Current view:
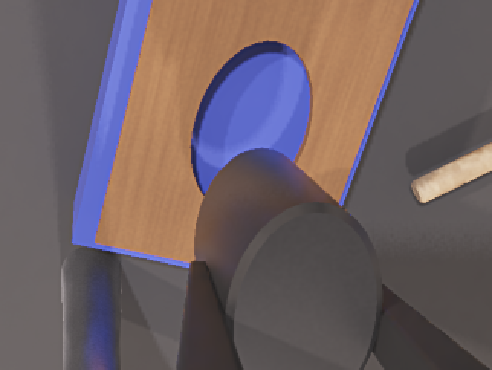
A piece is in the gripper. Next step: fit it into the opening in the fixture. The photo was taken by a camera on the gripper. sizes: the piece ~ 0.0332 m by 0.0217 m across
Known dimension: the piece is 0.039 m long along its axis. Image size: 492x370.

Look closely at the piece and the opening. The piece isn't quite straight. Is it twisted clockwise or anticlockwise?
anticlockwise
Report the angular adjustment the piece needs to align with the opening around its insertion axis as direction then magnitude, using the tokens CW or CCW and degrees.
CW 12
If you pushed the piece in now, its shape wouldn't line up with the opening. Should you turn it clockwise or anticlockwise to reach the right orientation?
Turn it clockwise.
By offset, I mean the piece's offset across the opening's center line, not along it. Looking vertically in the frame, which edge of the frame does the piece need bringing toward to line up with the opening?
The top edge
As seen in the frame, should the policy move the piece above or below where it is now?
Above
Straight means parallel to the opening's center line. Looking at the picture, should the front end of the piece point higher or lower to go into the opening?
higher
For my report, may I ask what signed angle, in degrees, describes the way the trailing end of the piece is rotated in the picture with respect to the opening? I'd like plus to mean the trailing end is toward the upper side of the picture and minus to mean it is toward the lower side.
+3°
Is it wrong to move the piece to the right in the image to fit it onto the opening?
No
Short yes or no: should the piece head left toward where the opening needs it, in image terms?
No
